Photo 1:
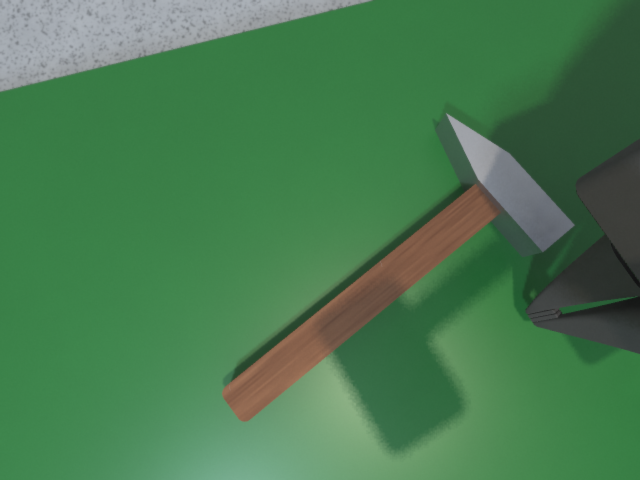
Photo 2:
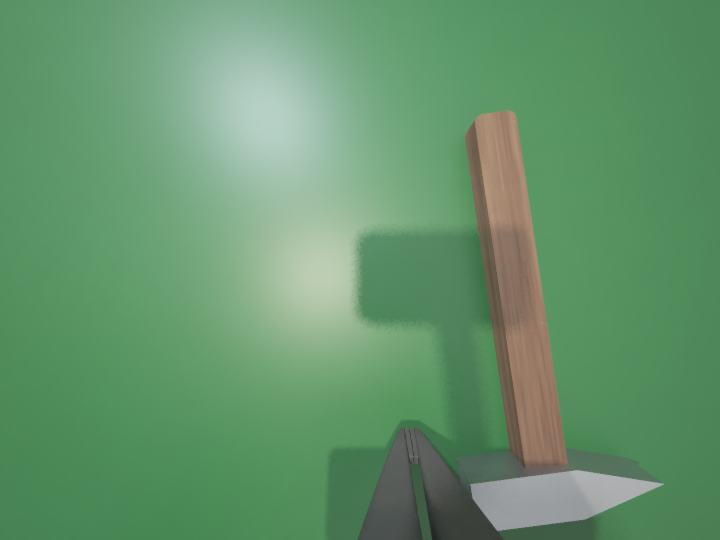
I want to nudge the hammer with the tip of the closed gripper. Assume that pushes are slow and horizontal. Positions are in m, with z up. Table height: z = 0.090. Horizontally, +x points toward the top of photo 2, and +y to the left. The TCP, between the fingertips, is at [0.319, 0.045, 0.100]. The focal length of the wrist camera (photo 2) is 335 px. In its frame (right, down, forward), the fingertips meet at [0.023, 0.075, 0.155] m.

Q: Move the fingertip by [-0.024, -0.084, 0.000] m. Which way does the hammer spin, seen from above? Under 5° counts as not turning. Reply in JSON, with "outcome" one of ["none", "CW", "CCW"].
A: {"outcome": "none"}

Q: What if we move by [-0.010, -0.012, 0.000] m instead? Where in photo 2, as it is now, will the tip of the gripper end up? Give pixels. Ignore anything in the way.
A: [434, 453]
